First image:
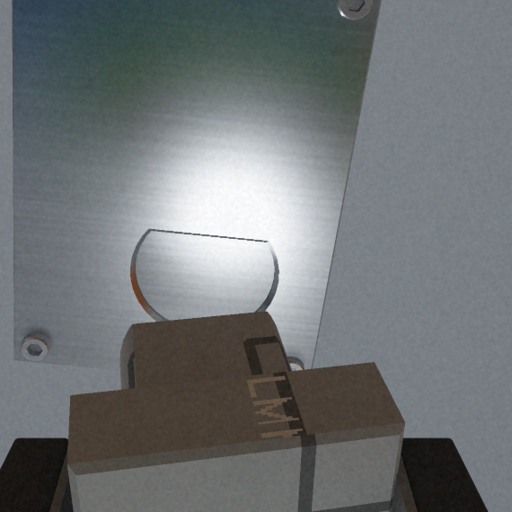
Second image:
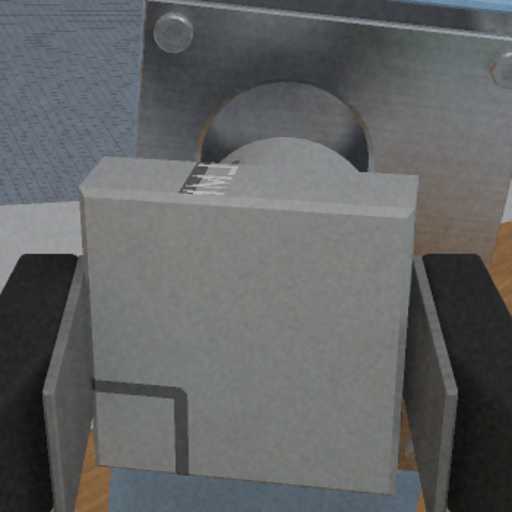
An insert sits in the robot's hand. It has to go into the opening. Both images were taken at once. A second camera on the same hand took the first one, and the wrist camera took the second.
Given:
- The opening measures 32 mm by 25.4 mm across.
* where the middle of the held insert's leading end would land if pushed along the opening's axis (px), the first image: (206, 279)

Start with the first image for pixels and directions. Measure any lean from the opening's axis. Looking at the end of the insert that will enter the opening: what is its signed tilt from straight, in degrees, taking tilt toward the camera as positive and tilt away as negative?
3°

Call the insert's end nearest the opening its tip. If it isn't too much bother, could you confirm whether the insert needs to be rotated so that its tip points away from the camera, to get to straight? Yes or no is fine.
Yes
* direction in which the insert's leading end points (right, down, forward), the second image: [0.16, -0.42, 0.89]

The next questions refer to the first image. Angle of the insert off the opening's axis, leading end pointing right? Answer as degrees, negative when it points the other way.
-10

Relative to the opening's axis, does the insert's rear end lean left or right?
right
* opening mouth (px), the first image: (204, 275)
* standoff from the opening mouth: 2.86 cm
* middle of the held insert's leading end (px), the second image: (287, 225)
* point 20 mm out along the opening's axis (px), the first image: (201, 324)
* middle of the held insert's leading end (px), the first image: (201, 354)
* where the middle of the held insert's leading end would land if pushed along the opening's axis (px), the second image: (283, 158)
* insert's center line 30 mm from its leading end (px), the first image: (225, 478)
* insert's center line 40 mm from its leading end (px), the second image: (247, 334)

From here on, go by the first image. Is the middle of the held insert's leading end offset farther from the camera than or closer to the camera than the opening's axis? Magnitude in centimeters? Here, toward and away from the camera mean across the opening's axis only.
farther, 0.12 cm

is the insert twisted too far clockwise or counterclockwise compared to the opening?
counterclockwise

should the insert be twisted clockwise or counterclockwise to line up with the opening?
clockwise
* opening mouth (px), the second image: (284, 164)
